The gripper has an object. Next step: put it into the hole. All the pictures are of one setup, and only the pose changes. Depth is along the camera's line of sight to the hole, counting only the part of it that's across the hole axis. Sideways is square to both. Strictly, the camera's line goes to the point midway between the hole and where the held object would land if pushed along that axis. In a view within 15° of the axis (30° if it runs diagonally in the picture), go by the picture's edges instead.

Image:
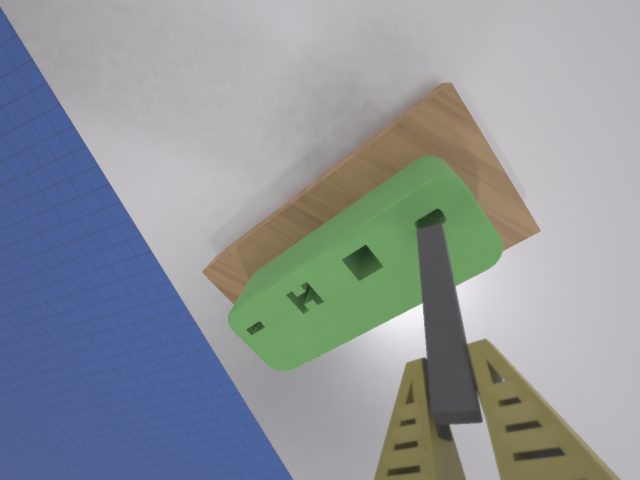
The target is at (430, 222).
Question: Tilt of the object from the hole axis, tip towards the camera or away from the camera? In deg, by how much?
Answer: Towards, 9°

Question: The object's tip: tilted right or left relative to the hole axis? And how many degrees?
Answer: Right, 7°

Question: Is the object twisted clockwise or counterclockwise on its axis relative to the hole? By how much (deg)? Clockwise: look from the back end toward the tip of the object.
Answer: Clockwise, 14°

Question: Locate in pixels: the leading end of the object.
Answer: (430, 231)

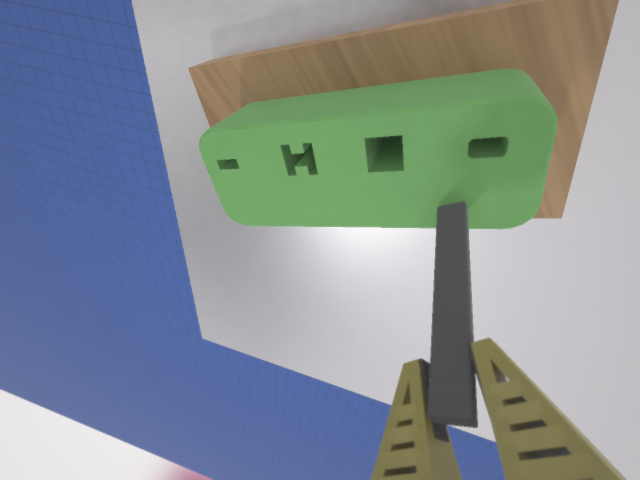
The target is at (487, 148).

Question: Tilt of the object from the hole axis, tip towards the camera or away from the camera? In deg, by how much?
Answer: Towards, 9°

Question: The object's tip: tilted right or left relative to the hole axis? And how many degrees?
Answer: Right, 1°

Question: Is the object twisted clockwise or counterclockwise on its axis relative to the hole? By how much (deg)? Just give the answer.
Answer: Counterclockwise, 16°

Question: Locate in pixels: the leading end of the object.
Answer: (452, 209)

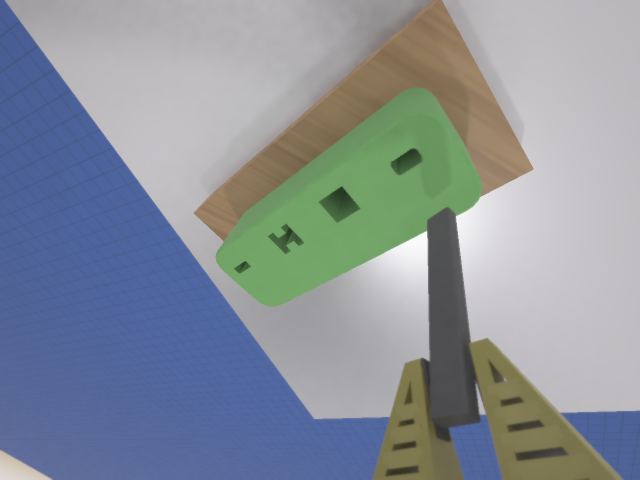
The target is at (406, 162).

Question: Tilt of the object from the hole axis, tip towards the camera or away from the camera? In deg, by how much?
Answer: Towards, 6°

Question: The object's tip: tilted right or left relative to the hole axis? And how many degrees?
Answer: Right, 4°

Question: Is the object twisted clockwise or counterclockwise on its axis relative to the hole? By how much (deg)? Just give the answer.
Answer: Counterclockwise, 10°

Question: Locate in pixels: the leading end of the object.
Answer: (441, 217)

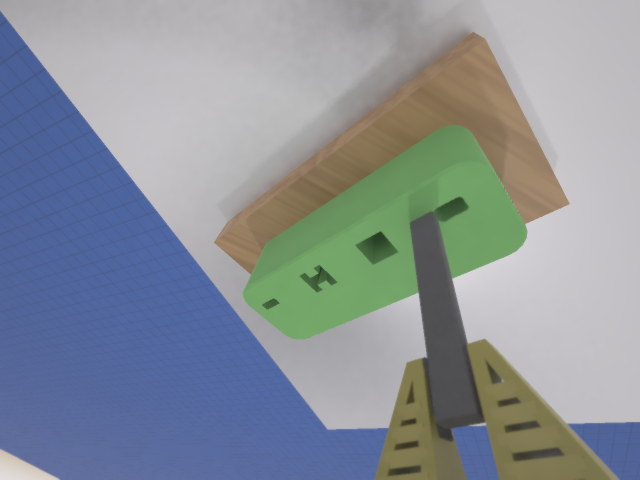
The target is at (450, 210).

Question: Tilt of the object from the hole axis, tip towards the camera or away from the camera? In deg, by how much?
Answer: Towards, 4°

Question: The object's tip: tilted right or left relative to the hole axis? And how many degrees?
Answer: Left, 1°

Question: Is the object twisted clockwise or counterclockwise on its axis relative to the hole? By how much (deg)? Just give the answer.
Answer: 0°

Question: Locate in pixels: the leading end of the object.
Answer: (423, 221)

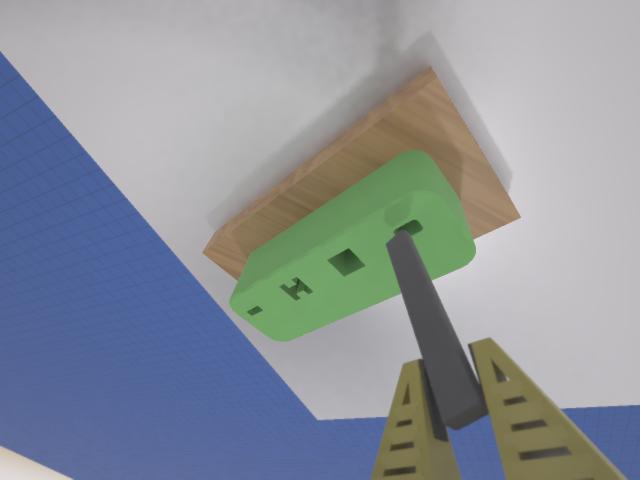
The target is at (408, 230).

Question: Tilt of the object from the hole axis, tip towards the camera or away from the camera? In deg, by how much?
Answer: Away, 5°

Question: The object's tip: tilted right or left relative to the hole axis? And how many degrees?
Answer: Left, 10°

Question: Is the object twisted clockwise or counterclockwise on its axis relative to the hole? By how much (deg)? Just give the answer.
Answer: Counterclockwise, 9°

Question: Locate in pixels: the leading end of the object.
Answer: (398, 240)

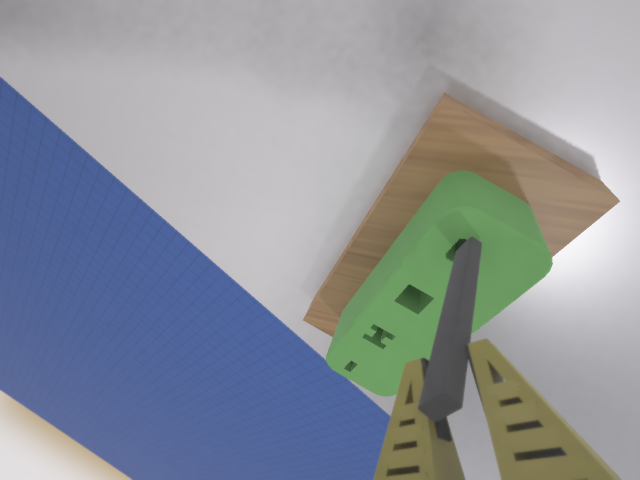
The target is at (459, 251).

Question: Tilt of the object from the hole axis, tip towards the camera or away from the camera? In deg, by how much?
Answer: Away, 5°

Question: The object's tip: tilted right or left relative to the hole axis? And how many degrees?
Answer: Right, 7°

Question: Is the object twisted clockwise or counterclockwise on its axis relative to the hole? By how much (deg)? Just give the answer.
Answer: Clockwise, 2°

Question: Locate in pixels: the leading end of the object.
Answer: (468, 248)

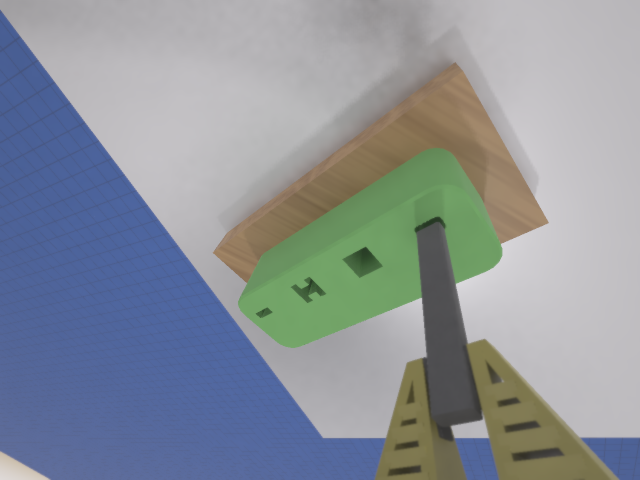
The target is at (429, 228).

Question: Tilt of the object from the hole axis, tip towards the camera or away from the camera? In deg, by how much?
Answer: 0°

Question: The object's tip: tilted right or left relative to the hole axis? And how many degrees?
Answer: 0°

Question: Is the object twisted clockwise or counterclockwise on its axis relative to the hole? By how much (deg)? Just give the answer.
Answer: 0°

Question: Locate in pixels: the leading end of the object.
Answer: (430, 231)

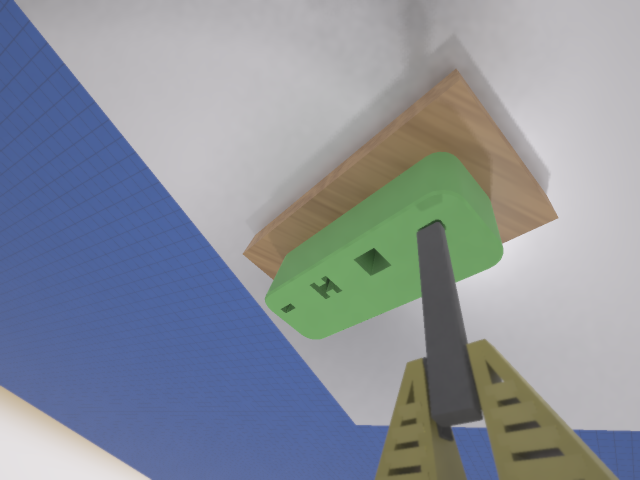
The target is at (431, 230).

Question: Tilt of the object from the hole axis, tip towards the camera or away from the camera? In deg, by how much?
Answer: Away, 2°

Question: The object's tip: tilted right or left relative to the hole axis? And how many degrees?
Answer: Left, 4°

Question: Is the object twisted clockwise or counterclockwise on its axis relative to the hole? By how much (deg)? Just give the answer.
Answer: Clockwise, 5°

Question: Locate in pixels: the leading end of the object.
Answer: (430, 231)
